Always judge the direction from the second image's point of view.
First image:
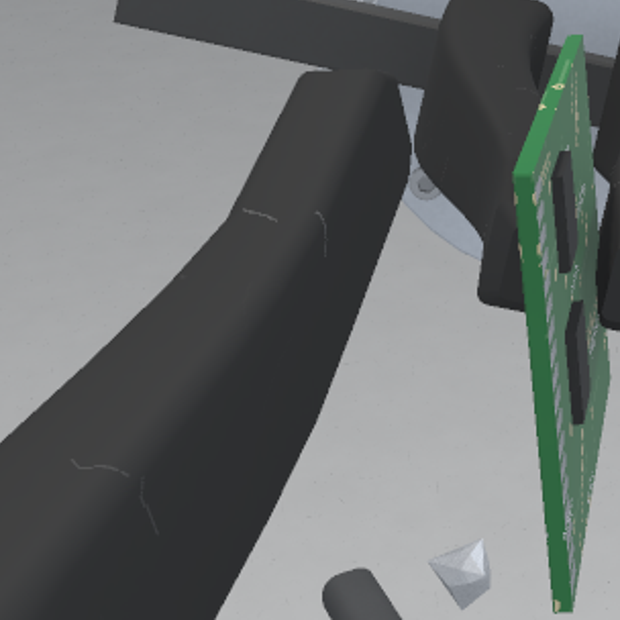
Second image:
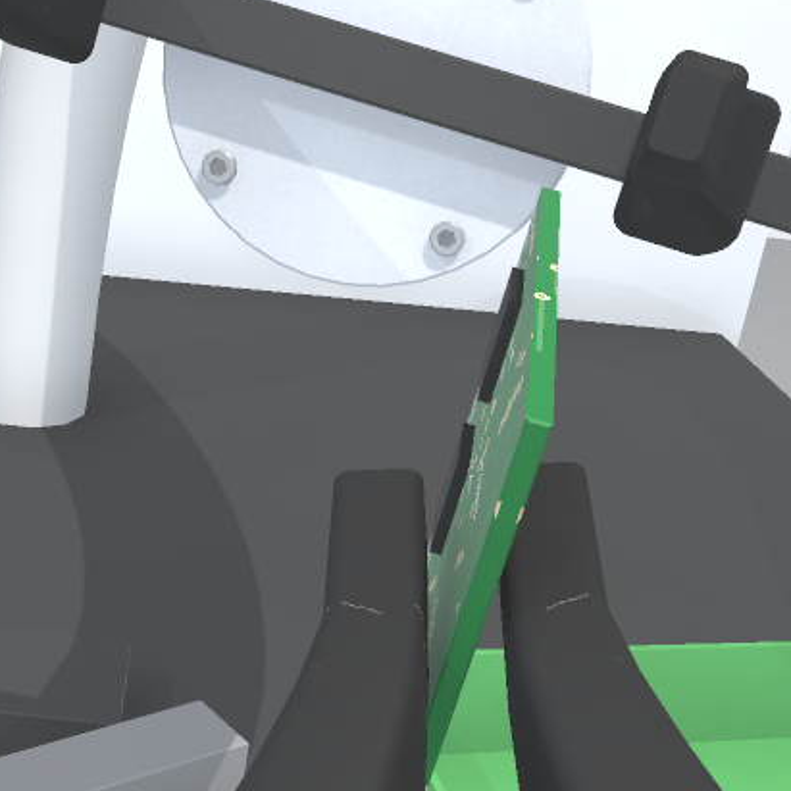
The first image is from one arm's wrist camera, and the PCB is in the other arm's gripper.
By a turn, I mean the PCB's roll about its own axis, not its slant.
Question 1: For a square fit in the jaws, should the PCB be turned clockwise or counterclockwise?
counterclockwise
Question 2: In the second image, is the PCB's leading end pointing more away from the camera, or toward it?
away
